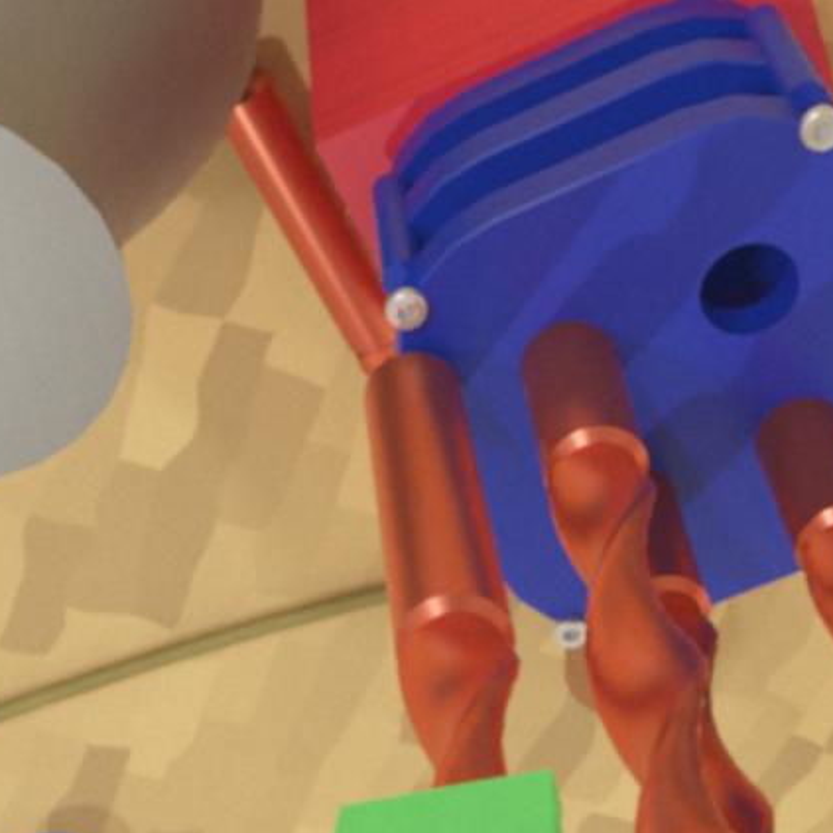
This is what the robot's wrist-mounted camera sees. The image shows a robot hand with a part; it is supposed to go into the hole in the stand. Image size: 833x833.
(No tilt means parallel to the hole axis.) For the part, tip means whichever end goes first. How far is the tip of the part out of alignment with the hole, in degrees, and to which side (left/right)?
2 degrees, left
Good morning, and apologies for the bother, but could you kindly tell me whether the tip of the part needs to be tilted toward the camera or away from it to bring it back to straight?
Toward
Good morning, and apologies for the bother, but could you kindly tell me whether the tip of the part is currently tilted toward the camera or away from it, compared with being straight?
Away
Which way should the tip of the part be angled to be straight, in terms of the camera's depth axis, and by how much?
Toward the camera, 4°
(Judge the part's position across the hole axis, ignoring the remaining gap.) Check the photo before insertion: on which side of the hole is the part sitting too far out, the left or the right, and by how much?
The left, 41.4 mm
